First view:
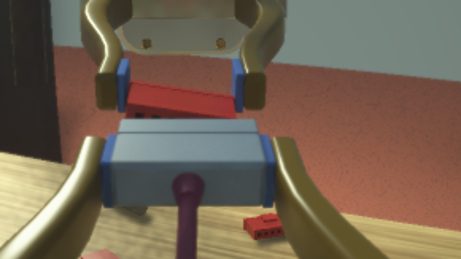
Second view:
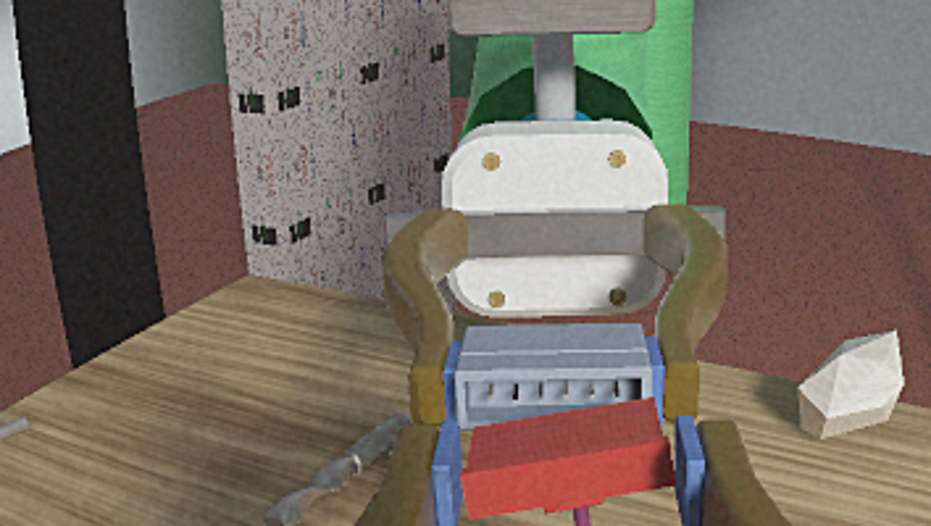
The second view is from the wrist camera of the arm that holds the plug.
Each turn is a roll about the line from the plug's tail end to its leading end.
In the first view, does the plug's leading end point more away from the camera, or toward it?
toward
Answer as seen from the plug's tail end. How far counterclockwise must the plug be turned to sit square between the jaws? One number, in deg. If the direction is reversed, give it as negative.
-9.1
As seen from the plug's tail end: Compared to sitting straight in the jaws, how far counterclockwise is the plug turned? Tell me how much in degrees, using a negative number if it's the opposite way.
+9.1
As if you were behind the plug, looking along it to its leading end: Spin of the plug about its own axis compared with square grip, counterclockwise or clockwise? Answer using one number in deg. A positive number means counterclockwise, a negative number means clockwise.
+9.1
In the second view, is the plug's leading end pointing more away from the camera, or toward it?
away
